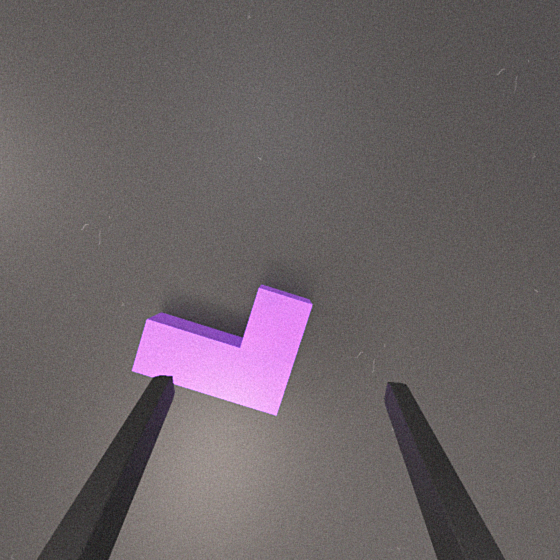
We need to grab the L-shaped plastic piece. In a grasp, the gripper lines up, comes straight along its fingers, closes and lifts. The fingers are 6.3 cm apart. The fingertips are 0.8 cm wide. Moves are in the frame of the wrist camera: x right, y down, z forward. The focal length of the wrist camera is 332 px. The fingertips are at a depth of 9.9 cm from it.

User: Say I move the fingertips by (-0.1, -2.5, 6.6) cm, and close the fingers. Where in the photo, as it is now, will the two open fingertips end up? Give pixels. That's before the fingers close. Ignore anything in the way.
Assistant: (214, 291) and (341, 295)

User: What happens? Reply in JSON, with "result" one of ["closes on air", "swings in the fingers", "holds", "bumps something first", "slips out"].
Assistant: {"result": "holds"}
